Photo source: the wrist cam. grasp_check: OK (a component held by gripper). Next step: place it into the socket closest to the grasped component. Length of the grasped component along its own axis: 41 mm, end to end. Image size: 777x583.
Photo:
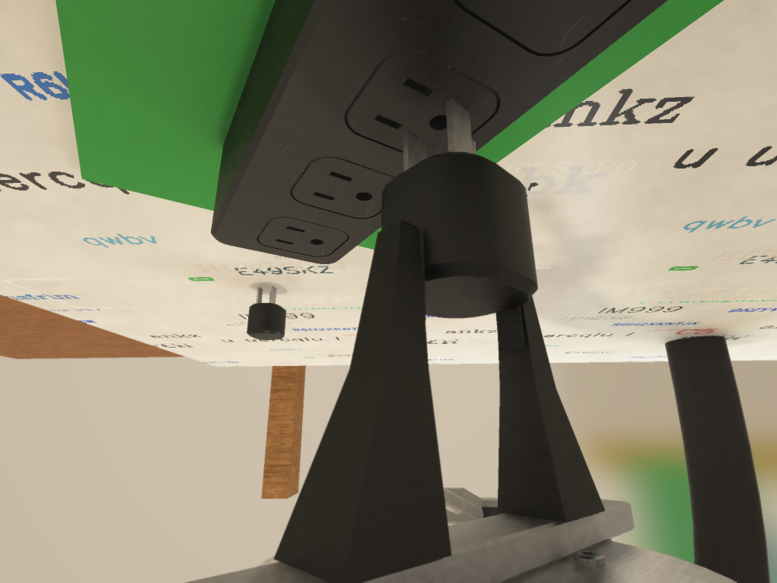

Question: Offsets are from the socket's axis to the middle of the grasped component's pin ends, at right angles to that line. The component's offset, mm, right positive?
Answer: 6.6 mm
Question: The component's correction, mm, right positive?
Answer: -6.6 mm
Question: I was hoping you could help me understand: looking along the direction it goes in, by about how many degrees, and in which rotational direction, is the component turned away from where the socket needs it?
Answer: 12° clockwise
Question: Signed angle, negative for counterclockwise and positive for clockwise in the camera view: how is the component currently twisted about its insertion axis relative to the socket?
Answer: 12°
